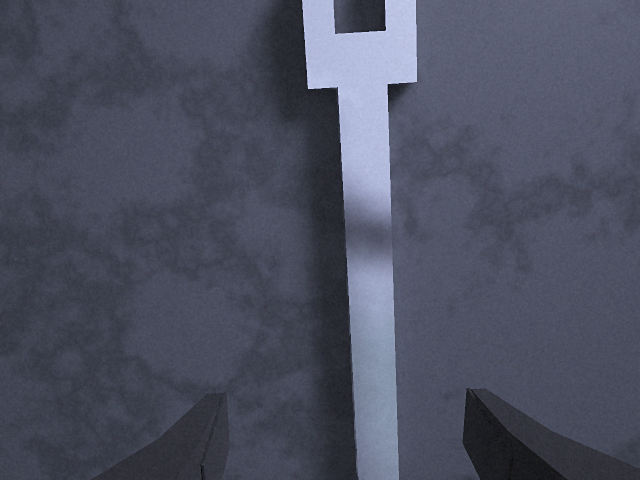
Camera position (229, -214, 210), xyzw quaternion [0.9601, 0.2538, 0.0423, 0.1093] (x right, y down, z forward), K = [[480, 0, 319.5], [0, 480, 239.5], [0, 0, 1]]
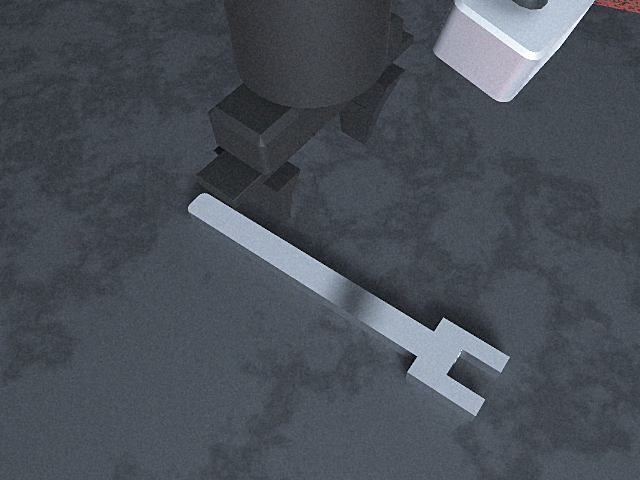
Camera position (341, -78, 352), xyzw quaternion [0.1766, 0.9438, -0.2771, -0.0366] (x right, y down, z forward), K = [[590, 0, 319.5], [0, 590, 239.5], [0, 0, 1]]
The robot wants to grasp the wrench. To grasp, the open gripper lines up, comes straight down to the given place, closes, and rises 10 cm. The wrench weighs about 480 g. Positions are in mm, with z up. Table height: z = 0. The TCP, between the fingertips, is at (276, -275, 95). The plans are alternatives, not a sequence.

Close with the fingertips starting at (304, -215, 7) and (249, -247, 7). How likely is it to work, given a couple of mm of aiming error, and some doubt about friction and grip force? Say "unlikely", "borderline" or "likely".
likely

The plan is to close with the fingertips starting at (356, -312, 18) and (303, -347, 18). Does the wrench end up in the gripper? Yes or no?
No

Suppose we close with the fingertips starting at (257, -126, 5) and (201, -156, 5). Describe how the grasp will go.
A finger hits the wrench on the way in.

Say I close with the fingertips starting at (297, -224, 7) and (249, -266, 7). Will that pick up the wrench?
Yes.

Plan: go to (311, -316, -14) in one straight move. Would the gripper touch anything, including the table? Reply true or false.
true
